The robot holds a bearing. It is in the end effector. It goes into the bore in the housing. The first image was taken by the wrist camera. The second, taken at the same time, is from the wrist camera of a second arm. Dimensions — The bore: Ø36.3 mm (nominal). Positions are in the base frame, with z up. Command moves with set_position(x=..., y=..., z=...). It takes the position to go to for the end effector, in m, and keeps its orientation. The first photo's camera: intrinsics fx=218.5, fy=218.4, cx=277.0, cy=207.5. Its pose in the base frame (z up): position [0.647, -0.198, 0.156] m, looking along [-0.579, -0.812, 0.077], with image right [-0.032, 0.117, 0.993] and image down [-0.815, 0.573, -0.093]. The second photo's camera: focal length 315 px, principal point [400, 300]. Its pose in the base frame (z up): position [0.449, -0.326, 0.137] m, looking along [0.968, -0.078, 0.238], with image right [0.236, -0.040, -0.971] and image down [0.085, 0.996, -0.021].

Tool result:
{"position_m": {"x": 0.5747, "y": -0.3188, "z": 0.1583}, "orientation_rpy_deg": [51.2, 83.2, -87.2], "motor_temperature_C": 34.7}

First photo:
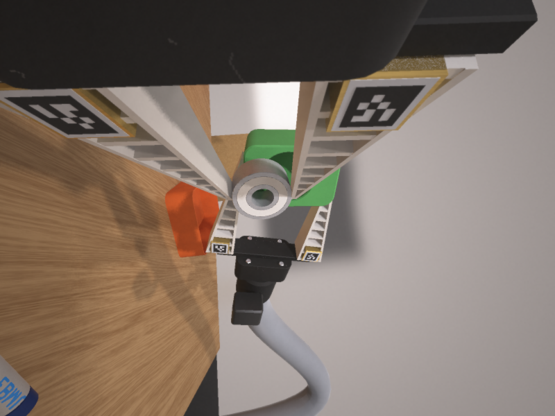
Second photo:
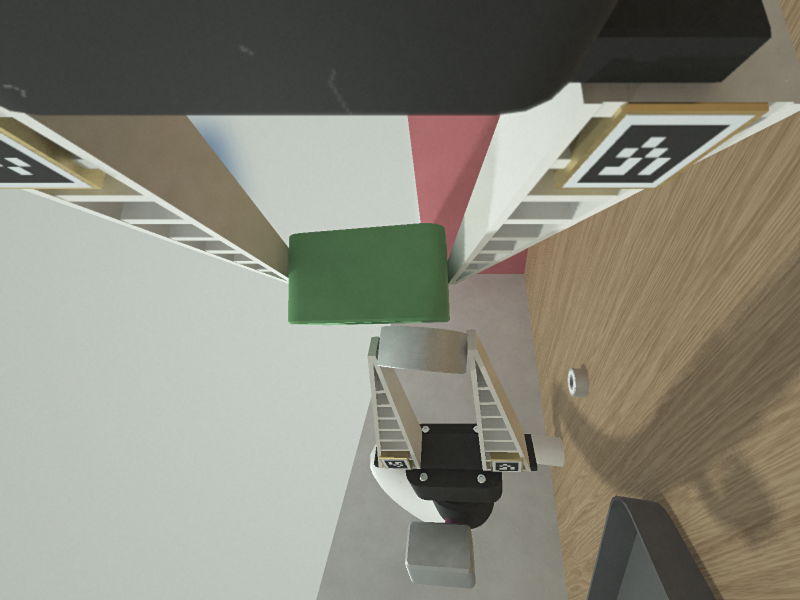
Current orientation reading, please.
[51.2, 83.2, -87.2]
